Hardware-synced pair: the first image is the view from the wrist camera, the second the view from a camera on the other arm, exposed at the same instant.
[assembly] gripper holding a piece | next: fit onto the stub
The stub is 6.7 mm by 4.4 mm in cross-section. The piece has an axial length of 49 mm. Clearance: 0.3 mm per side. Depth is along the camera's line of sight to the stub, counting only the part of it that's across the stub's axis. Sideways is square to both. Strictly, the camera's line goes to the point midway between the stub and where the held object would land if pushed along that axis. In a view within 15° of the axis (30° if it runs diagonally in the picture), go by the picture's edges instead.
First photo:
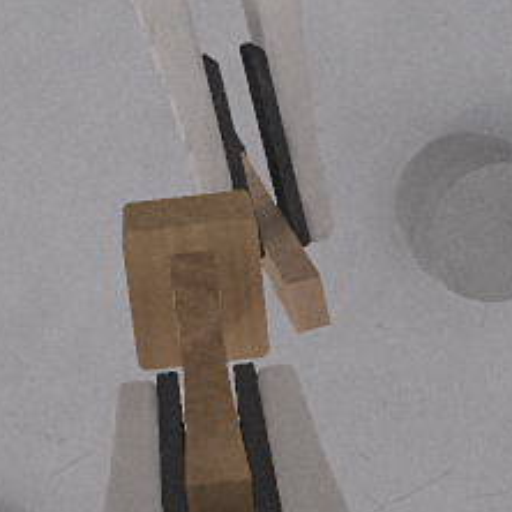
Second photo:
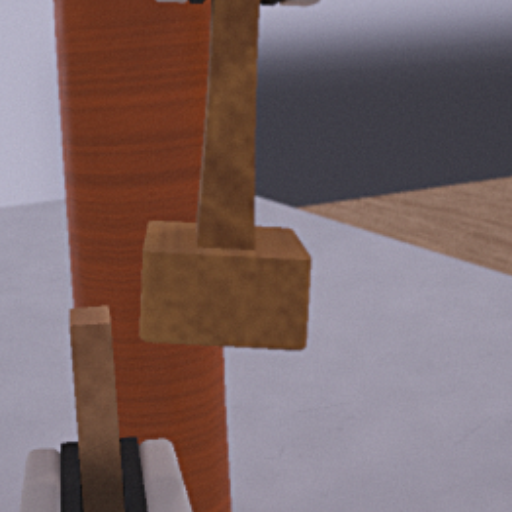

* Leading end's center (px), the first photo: (192, 262)
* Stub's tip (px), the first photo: (308, 305)
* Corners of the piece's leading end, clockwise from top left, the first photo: (120, 202), (249, 187), (262, 320), (138, 334)
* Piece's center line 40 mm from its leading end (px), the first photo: (216, 468)
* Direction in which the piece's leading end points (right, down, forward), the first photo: [-0.02, -0.28, 0.96]
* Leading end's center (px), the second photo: (219, 322)
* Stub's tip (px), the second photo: (89, 315)
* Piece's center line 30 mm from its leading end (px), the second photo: (233, 18)
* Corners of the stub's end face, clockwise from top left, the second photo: (69, 308), (108, 305), (110, 322), (69, 326)
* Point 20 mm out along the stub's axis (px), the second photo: (75, 133)
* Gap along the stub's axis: 1.2 mm
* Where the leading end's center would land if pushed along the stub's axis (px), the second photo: (219, 334)
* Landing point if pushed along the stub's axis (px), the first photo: (191, 258)
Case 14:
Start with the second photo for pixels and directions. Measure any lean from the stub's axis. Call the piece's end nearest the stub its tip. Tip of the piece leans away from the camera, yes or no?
No
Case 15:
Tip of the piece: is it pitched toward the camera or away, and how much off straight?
Toward, 2°
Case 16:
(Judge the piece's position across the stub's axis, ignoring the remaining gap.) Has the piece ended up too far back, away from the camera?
No
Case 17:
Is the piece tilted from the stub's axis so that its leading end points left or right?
Left
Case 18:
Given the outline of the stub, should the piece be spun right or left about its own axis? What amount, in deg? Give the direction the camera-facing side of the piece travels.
Right, 6 degrees
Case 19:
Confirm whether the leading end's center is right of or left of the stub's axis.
Right
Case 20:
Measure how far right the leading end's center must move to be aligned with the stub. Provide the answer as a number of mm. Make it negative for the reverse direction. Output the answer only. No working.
-13.4
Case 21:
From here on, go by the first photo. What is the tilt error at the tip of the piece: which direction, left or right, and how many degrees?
Right, 6°
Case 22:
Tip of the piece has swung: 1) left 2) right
2
